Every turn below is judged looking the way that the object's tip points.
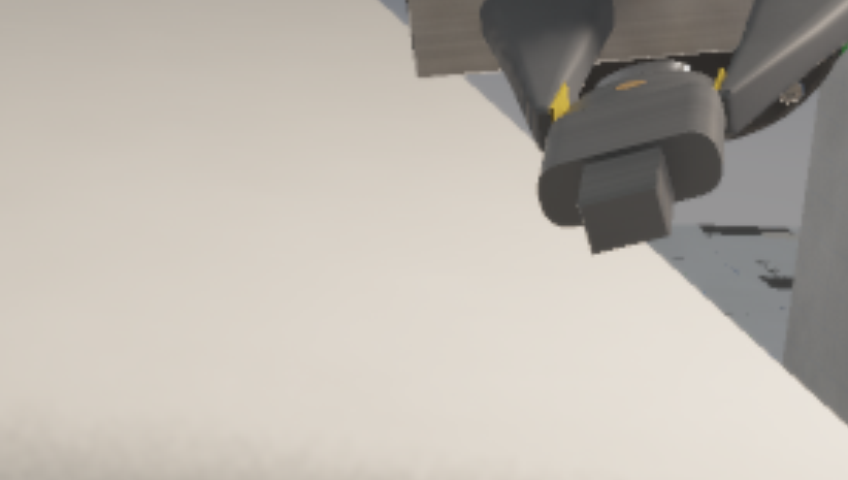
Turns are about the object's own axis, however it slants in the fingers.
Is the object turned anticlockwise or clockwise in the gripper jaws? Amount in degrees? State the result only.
9 deg clockwise
